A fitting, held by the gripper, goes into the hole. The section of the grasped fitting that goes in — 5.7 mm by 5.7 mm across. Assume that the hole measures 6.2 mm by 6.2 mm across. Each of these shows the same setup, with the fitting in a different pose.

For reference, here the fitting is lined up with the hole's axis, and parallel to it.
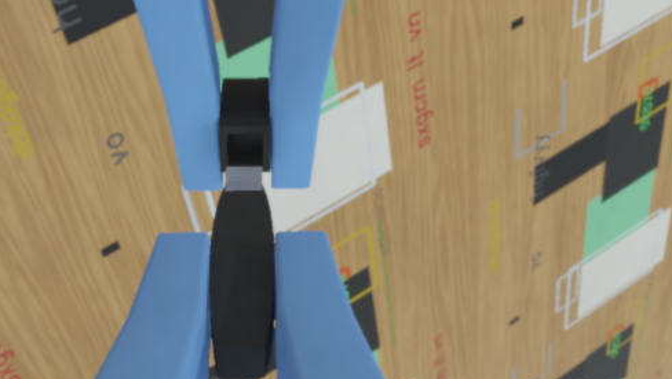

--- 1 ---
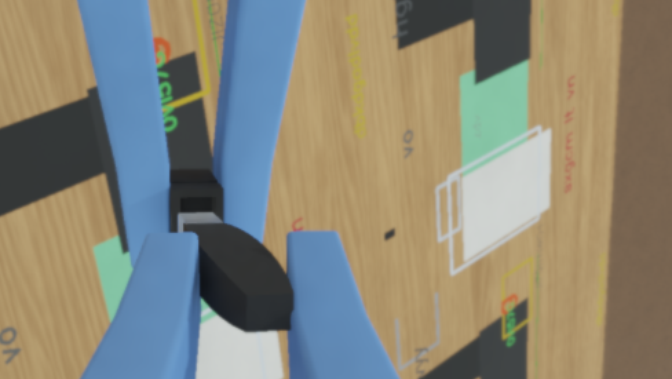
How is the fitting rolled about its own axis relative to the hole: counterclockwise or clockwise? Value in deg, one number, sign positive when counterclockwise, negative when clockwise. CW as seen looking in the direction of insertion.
-1
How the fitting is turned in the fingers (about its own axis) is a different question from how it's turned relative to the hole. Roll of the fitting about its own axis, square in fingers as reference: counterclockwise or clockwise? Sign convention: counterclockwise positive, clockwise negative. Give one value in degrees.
-2
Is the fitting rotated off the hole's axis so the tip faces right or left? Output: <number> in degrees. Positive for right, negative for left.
-5
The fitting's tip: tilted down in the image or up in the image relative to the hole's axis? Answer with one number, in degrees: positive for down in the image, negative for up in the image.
0
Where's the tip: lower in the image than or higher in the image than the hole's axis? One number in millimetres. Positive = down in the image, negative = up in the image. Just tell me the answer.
1.0
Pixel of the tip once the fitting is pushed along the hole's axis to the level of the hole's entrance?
(190, 220)

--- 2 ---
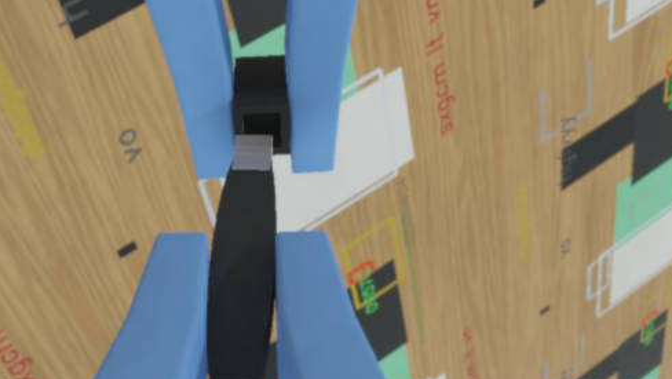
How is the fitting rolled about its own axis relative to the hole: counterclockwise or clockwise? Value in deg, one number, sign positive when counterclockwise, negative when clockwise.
-2
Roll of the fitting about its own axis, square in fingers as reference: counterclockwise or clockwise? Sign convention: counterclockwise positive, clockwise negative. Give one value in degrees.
0
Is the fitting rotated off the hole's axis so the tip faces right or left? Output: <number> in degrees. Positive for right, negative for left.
3
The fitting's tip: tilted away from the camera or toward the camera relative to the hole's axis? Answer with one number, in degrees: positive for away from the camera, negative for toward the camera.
-15
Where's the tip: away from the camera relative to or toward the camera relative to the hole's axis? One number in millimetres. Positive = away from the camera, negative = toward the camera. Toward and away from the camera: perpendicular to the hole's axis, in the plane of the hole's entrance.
1.4
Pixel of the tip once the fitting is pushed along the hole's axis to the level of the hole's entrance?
(254, 139)

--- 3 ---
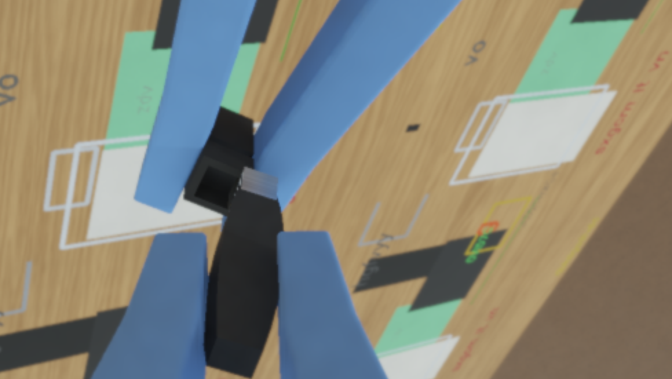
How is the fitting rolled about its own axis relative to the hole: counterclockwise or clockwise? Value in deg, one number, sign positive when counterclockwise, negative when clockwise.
7
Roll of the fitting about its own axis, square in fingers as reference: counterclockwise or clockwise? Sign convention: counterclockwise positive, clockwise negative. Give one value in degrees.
-19
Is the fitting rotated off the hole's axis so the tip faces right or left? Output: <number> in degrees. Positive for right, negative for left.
3
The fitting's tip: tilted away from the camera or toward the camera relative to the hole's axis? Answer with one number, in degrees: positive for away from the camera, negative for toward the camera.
2
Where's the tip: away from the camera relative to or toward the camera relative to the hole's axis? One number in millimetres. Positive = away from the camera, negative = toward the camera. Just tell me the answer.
-0.7
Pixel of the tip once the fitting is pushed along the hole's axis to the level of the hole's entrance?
(256, 185)

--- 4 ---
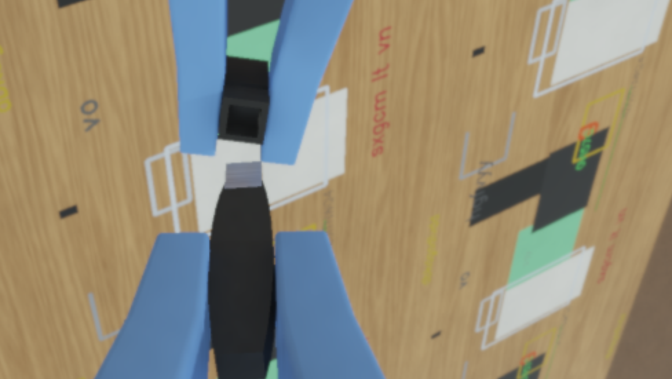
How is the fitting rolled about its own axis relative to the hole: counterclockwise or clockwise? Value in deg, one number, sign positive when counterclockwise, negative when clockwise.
12
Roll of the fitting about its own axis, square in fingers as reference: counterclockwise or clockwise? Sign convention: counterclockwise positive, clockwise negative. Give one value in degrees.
4
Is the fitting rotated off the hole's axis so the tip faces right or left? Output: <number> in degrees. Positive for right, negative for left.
0
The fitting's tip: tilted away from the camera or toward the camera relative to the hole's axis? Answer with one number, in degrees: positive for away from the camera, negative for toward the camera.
-2
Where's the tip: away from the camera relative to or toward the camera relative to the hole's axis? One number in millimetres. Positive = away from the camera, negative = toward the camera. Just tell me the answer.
-3.2
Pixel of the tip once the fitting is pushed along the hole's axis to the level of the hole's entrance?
(246, 106)

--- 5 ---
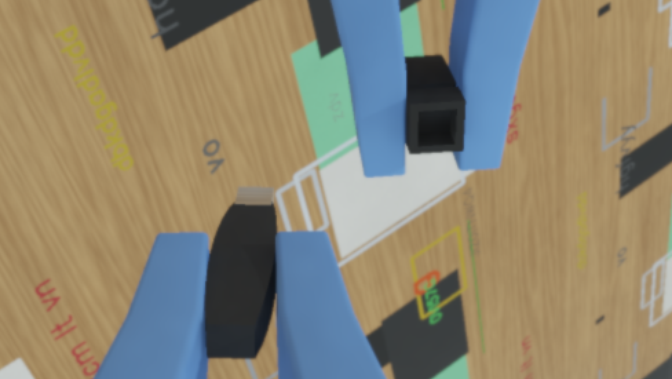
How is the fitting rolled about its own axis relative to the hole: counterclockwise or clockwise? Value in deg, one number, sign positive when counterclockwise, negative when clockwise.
-3
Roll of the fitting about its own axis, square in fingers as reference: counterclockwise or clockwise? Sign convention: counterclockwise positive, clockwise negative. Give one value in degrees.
0
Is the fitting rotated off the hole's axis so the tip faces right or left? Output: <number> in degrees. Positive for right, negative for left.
2
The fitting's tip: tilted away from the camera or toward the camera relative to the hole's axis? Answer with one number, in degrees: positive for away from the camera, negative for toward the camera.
8
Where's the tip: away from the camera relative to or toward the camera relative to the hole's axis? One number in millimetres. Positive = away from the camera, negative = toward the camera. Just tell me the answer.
5.2
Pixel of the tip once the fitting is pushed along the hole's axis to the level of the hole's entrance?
(256, 193)

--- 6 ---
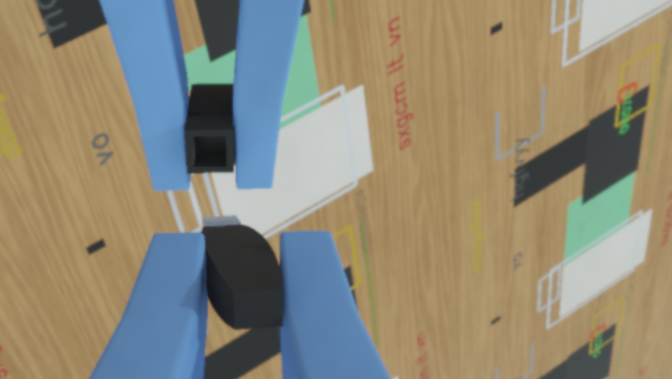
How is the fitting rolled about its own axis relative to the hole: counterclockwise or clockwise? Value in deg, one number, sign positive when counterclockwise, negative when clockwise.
0
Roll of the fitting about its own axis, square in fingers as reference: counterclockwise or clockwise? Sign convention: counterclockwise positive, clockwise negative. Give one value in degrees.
1
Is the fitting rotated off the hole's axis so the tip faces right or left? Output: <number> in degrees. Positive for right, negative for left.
-6
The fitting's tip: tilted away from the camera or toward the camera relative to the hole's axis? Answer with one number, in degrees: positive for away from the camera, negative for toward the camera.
20
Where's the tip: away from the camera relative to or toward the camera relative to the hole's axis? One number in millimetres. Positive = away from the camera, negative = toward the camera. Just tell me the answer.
3.7
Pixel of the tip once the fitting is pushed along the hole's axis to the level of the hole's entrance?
(223, 171)

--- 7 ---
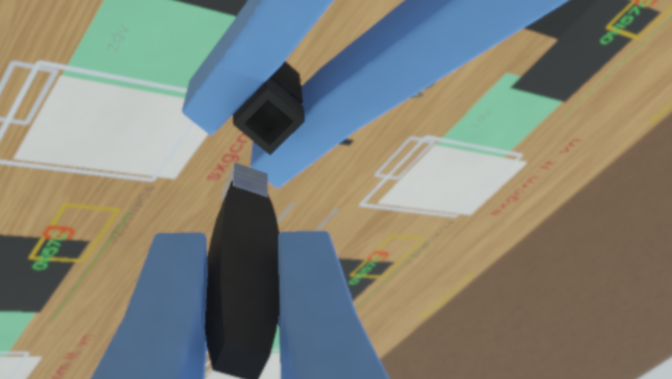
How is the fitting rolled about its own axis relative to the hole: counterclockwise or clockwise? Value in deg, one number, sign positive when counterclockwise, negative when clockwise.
22
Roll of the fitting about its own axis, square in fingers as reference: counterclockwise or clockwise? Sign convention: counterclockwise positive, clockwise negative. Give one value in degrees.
-21
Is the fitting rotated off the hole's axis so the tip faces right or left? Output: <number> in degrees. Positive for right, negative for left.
0
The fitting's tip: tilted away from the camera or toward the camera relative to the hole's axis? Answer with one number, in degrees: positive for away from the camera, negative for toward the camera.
0
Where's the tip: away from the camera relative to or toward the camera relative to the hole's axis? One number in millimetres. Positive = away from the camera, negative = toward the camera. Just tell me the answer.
4.6
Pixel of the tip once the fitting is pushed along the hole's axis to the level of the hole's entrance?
(245, 147)
